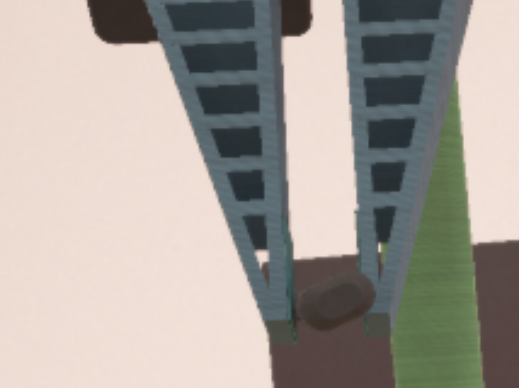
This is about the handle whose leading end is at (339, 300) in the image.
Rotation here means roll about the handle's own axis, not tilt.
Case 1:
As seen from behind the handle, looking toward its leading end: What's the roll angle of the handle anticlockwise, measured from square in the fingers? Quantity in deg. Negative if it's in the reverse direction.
-22
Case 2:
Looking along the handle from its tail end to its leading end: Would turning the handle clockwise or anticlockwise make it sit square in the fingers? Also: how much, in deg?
22° anticlockwise
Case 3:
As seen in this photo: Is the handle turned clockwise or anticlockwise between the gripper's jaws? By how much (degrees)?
22° anticlockwise
